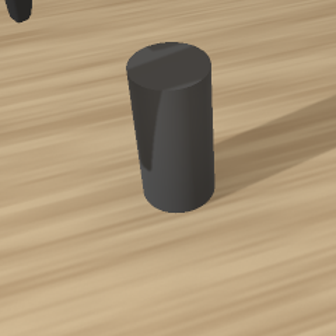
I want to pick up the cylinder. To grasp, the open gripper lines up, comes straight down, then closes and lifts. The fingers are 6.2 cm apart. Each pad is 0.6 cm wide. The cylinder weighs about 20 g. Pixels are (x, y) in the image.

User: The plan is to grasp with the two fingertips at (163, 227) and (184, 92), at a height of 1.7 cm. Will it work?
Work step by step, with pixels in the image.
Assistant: Way in: clear.
The fingers overlap it by 3.2 cm from their tips.
Width at the pads: 2.3 cm
Once gripped, the pads press on it head-on.
Weight: about 20 g
Center of mass: (174, 130), 0.0 cm horizontally from the middle of where it's gripped
The pads can hold that.
Answer: Yes.
